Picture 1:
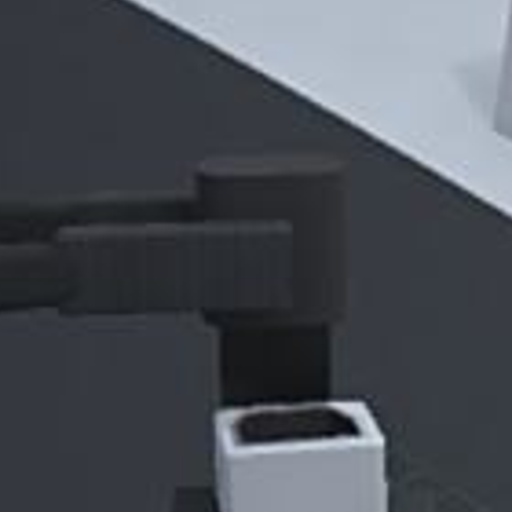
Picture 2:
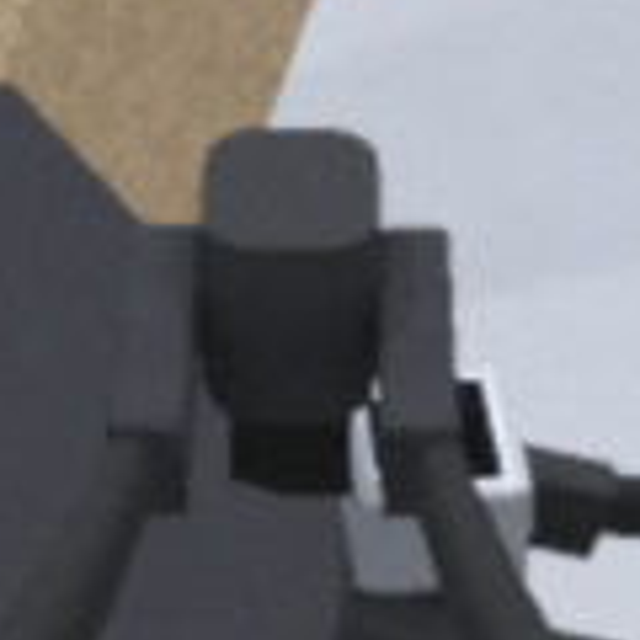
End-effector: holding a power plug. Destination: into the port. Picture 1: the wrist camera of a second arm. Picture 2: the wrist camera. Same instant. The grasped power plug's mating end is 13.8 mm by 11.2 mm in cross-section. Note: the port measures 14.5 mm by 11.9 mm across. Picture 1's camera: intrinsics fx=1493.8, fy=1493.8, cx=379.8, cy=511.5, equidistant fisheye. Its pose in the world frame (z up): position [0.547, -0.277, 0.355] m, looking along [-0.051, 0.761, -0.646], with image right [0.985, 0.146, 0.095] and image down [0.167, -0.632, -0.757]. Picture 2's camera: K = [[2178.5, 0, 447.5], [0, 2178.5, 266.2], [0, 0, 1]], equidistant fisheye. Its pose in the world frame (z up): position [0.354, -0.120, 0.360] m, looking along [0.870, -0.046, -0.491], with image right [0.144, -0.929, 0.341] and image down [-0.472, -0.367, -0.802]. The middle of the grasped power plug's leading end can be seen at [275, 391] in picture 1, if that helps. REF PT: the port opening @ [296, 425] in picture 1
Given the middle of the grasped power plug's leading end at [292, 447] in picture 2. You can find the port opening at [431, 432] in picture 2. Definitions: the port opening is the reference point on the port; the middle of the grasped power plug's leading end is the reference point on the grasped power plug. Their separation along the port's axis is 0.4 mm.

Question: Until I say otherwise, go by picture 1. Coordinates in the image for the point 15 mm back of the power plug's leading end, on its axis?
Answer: [273, 278]
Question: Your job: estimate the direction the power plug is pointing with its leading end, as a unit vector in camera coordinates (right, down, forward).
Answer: [0.00, 0.92, 0.39]
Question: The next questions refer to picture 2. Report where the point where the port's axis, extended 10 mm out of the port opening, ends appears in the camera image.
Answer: [433, 351]
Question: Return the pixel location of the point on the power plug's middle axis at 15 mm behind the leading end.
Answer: [291, 321]
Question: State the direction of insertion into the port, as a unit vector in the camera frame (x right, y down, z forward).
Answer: [-0.02, 0.79, 0.61]
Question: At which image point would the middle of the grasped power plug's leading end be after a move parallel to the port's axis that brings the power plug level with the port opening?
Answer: [292, 449]
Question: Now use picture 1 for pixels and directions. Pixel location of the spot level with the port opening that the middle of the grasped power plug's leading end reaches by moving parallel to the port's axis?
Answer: [276, 394]
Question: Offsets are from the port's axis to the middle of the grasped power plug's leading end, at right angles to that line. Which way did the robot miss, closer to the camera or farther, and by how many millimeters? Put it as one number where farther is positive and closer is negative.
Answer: +13.2 mm
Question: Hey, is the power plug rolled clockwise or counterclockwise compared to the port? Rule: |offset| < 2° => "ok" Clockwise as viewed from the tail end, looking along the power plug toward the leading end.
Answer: Clockwise
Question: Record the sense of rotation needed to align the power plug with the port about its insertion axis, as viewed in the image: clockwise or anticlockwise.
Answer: anticlockwise
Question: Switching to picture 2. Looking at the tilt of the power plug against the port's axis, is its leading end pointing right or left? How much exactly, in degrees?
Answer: 1° left
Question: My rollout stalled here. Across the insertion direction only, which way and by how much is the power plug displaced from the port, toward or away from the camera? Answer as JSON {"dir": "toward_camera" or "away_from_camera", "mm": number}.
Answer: {"dir": "toward_camera", "mm": 2.3}
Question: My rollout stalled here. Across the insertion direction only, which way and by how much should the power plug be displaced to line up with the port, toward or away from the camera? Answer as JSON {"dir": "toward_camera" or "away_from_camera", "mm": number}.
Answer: {"dir": "away_from_camera", "mm": 2.3}
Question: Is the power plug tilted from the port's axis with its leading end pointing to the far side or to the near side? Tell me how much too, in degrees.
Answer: 1° to the near side
